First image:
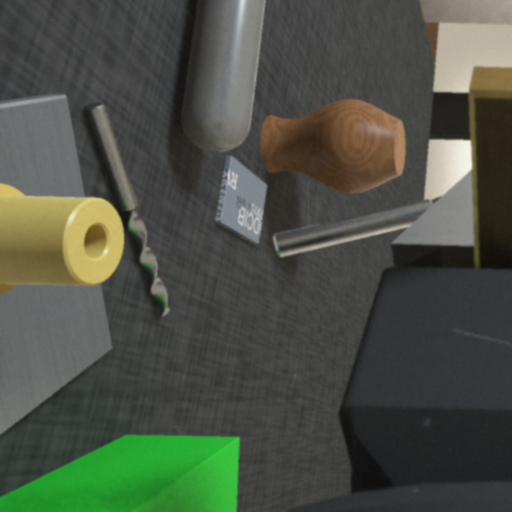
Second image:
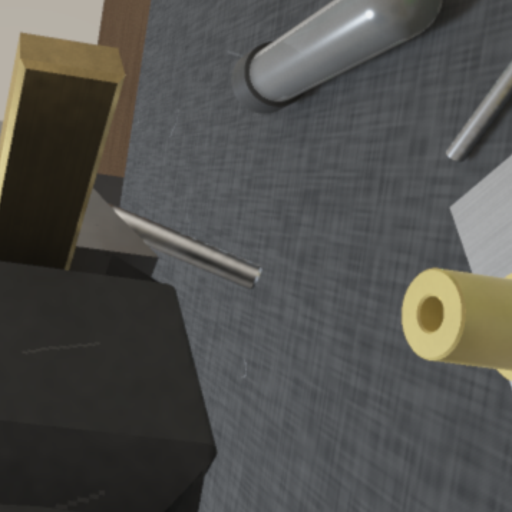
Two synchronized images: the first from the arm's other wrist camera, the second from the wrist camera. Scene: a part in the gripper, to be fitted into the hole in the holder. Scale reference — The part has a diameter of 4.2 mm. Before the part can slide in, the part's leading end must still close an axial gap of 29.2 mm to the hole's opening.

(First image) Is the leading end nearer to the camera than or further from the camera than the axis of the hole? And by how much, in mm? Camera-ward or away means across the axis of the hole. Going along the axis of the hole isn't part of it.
further, 2 mm
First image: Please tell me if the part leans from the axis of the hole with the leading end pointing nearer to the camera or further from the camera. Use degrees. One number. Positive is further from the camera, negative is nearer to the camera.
-20
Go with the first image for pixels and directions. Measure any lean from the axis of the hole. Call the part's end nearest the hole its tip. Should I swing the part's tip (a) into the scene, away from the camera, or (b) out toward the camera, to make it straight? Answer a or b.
a
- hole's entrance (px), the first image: (97, 241)
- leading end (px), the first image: (275, 246)
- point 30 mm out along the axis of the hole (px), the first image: (275, 246)
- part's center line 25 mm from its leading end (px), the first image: (416, 213)
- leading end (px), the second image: (257, 278)
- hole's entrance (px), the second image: (429, 313)
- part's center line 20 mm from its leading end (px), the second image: (139, 229)
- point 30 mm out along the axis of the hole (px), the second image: (252, 288)
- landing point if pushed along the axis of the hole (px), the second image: (429, 302)
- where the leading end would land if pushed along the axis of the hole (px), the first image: (104, 242)
